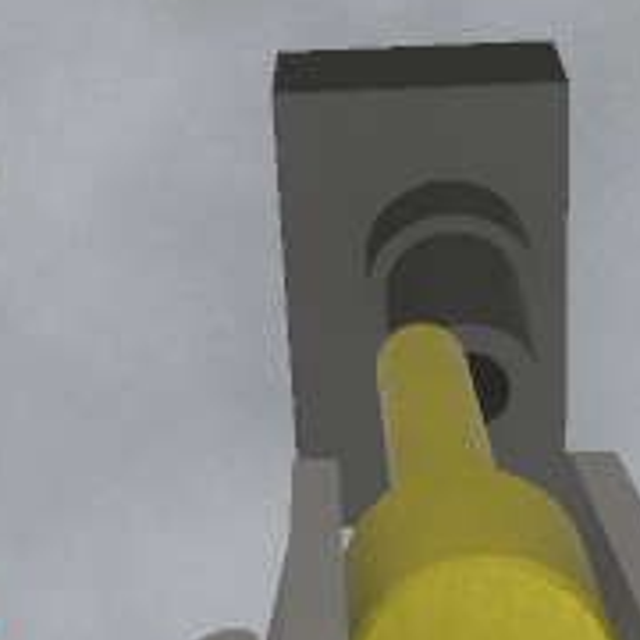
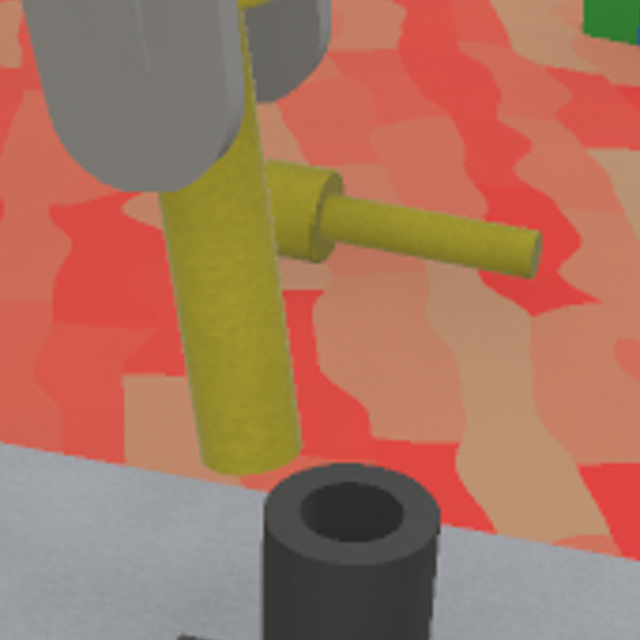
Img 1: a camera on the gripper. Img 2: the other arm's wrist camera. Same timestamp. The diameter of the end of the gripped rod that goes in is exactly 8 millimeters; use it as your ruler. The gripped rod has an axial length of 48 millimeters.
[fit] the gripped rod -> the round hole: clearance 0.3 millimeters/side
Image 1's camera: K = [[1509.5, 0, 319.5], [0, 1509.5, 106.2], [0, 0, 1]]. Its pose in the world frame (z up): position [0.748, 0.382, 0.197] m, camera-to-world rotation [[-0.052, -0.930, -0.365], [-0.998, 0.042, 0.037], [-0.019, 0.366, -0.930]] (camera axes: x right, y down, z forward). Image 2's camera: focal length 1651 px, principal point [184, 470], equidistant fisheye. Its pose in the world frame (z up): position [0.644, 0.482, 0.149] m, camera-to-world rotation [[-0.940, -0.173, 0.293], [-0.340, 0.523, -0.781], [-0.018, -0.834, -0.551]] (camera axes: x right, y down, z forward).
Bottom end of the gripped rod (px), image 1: [421, 366]
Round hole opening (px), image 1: [465, 390]
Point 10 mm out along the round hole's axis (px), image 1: [473, 452]
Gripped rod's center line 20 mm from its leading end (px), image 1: [441, 468]
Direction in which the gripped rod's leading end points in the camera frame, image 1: [-0.01, -0.22, 0.98]
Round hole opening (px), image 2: [351, 511]
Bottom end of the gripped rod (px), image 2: [251, 450]
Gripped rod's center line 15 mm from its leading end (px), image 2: [224, 271]
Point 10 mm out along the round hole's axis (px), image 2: [356, 405]
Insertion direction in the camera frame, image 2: [0.02, 0.83, 0.55]
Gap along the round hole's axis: 7.1 mm
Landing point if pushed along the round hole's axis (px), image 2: [250, 524]
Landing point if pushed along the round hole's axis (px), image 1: [417, 326]
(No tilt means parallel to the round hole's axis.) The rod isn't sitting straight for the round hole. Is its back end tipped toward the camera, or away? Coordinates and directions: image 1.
Toward
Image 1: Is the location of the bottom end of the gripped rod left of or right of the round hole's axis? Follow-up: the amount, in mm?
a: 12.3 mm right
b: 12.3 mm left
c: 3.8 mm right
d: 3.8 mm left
d
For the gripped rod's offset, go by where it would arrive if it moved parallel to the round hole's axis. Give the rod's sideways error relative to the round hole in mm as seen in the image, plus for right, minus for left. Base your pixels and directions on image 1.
-3.8 mm
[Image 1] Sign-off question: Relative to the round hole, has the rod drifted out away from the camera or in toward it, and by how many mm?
In toward the camera, 7.5 mm
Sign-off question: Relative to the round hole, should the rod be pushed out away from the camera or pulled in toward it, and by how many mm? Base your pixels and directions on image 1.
Out away from the camera, 7.5 mm
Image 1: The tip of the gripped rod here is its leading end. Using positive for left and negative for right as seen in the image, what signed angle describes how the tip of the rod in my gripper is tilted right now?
3°
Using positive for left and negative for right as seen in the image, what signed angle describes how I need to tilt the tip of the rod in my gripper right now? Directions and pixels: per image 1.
-3°
